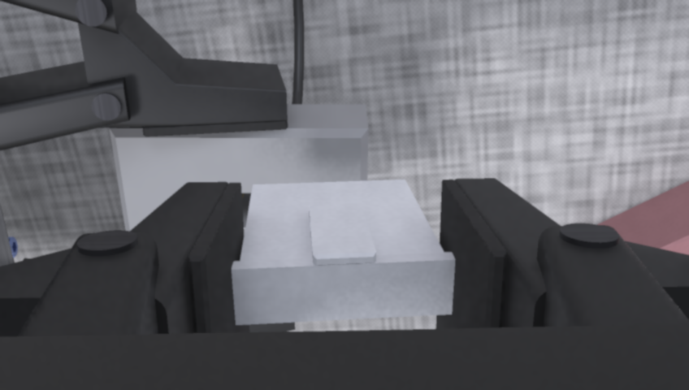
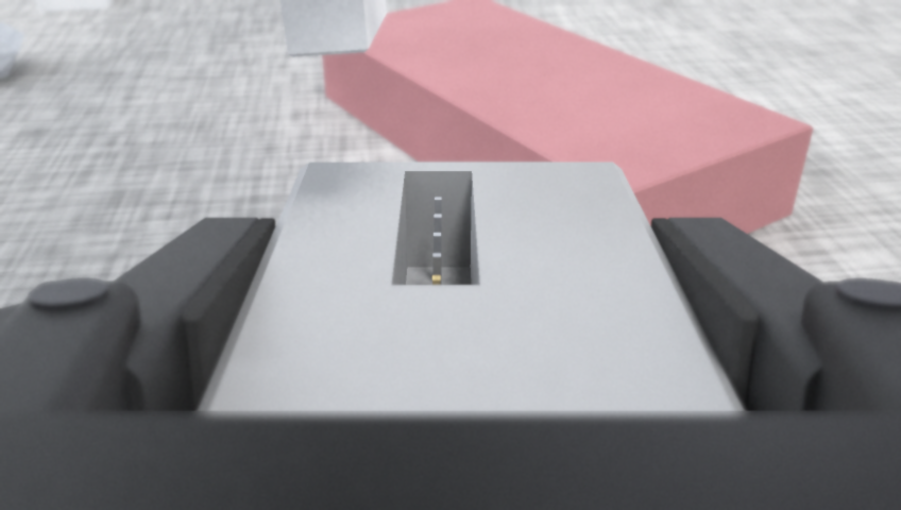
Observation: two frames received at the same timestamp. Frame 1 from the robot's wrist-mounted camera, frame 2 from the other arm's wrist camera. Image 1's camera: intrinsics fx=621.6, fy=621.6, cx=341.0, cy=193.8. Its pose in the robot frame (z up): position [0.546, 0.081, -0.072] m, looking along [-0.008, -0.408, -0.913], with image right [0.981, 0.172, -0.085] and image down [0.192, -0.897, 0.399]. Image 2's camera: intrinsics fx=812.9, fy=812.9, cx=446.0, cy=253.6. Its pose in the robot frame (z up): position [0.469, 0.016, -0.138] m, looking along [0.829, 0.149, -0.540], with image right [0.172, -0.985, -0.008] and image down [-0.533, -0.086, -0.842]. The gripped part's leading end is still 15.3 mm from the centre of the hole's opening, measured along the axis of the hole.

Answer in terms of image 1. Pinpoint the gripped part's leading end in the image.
x=329, y=201
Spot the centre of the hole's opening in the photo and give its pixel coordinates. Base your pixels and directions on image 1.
x=280, y=210
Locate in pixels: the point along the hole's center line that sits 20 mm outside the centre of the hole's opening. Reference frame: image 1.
x=268, y=264
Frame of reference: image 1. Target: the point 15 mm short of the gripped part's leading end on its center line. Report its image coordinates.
x=336, y=240
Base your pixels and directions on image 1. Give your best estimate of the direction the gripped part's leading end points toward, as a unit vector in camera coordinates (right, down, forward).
[-0.08, -0.35, 0.94]
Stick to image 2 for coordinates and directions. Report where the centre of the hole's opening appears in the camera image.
x=437, y=220
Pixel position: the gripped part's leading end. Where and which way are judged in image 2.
x=344, y=34
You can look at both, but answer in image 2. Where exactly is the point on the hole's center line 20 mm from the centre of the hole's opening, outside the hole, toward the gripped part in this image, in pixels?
x=435, y=3
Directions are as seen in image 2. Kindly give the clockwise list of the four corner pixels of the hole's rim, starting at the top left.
x=404, y=171, x=471, y=171, x=480, y=285, x=391, y=285
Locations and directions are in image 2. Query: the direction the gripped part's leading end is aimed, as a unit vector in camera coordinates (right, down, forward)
[0.07, 0.92, 0.39]
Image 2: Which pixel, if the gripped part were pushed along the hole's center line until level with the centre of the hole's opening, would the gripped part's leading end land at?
x=353, y=180
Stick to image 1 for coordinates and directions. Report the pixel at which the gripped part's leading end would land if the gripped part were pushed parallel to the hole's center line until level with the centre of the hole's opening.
x=331, y=166
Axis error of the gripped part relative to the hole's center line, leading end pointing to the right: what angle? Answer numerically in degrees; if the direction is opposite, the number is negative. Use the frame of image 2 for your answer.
3.5
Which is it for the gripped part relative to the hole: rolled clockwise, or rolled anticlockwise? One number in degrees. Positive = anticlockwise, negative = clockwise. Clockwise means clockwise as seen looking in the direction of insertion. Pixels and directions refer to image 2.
0.4
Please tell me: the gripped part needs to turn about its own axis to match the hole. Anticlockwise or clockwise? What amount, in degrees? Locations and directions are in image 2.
0.4 deg clockwise
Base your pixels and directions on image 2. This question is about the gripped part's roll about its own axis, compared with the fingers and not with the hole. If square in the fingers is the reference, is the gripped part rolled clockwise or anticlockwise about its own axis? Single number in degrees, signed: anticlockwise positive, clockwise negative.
0.2
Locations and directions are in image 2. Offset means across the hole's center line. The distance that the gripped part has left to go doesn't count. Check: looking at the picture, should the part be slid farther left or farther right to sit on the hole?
Farther right
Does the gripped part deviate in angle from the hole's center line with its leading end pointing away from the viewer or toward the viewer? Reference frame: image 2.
Toward
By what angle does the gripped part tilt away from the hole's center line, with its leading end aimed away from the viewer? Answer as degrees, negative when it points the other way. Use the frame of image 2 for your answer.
-4.9
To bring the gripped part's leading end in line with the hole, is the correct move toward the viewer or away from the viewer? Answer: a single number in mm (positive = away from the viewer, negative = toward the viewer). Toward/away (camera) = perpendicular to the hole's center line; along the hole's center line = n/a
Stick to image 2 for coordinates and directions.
-10.3
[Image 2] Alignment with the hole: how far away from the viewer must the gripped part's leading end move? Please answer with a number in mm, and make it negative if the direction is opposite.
-10.3
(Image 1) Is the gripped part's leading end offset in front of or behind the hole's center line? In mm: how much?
10.3 mm in front
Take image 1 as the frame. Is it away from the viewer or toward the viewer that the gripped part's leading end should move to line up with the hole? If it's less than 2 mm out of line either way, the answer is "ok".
Away
